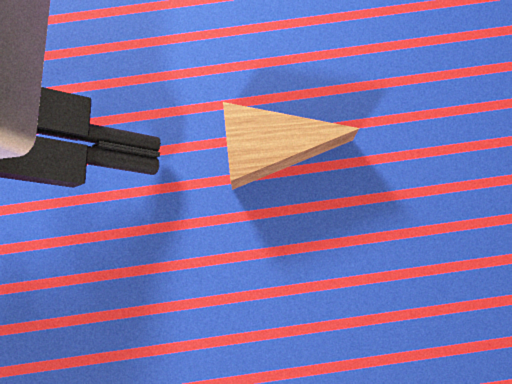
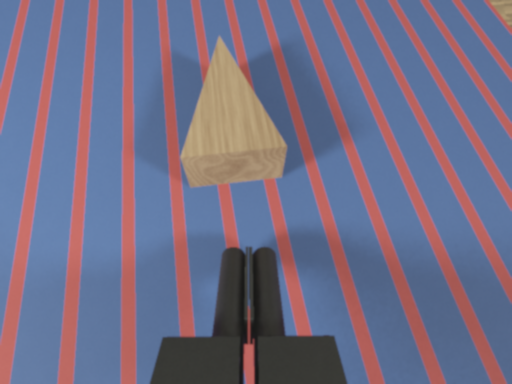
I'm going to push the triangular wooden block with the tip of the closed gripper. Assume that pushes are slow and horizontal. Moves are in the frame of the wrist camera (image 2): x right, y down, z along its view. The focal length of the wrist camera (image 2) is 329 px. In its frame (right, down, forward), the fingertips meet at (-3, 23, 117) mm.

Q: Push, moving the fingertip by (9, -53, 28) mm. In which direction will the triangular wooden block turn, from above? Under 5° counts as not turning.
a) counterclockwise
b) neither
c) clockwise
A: a

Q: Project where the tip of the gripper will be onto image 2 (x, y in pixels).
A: (270, 124)

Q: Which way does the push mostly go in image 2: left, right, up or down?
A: up

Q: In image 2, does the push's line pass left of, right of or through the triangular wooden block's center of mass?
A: Right of it

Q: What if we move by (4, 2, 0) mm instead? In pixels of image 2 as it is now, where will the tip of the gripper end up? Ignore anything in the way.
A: (261, 262)

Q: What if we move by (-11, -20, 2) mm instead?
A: (218, 202)

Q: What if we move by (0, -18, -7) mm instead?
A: (248, 209)
